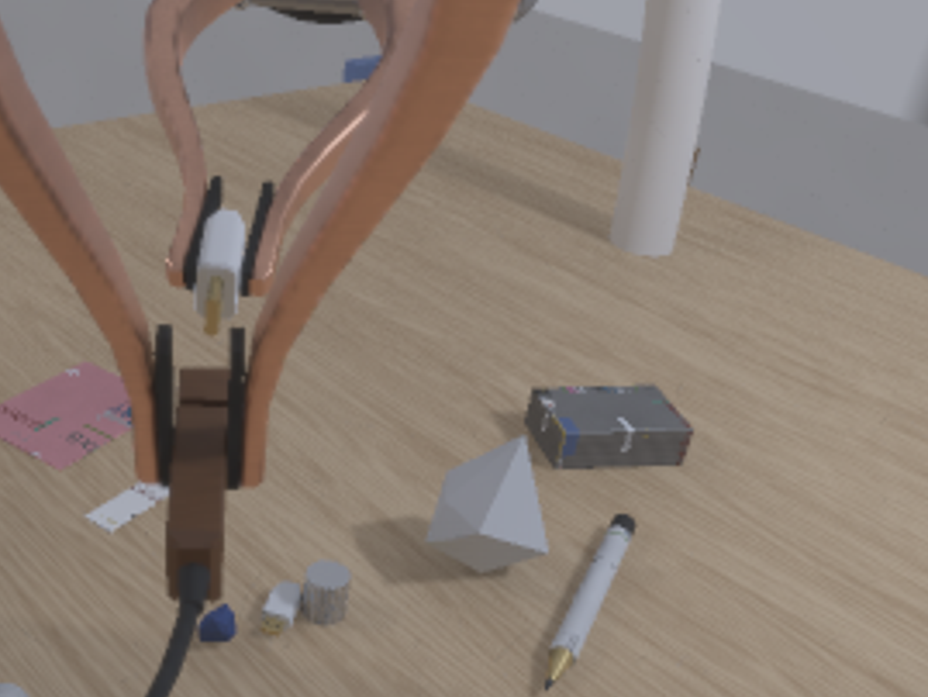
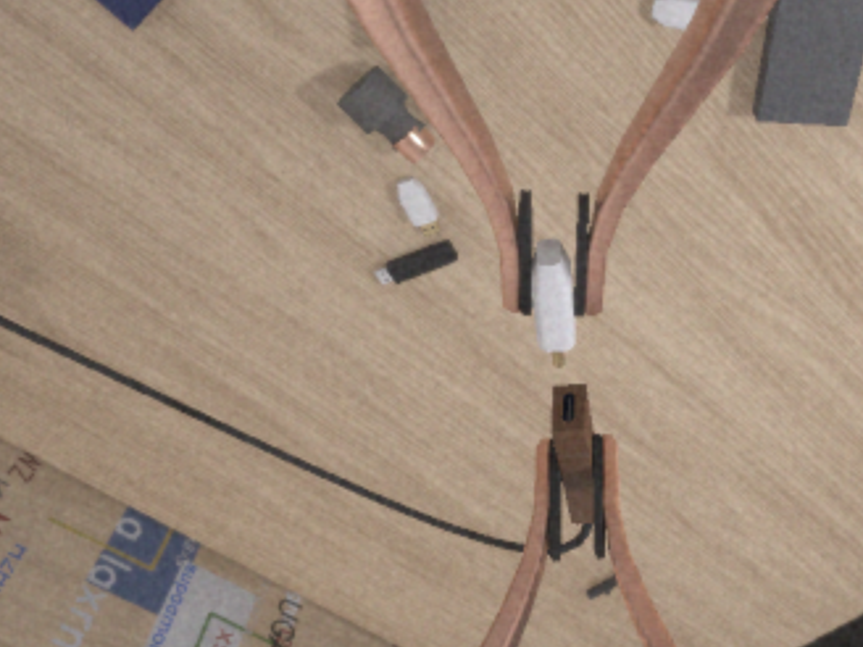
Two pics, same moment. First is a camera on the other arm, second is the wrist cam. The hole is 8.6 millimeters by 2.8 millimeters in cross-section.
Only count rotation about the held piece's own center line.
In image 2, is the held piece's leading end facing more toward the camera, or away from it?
Away
